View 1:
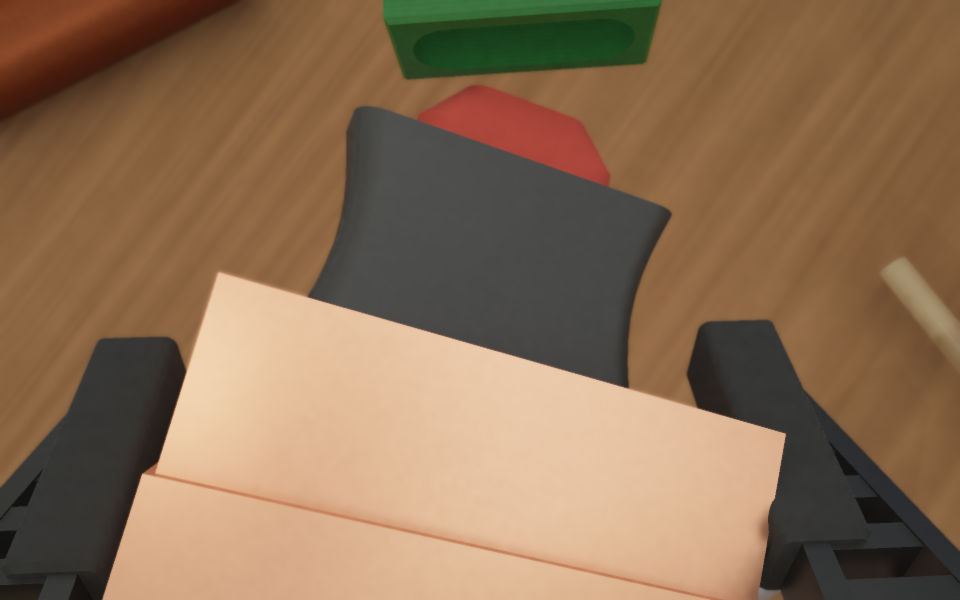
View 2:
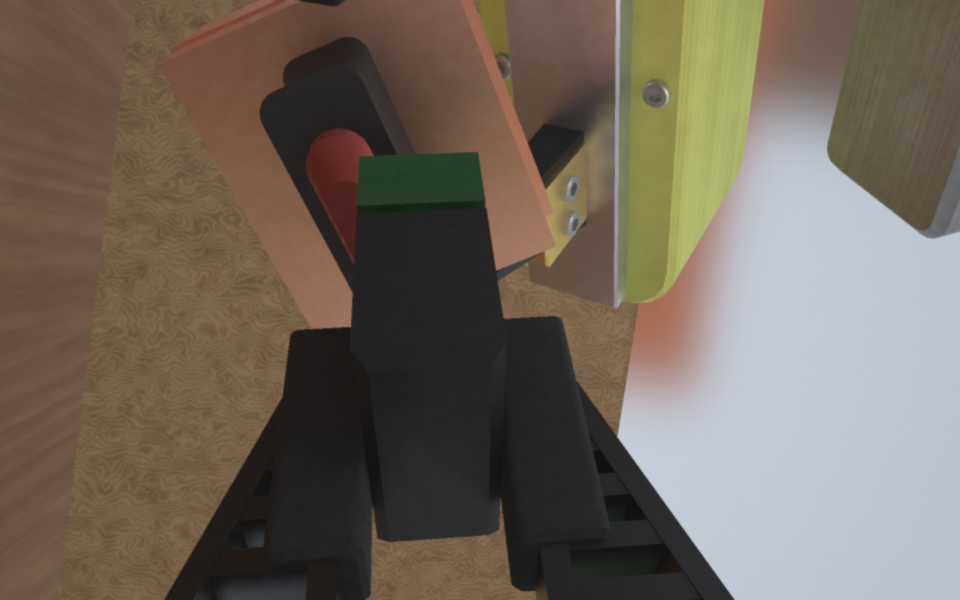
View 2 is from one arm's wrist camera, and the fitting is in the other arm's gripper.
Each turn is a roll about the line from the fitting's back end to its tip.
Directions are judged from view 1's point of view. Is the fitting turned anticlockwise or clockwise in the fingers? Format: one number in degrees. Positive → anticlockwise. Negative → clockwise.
-14
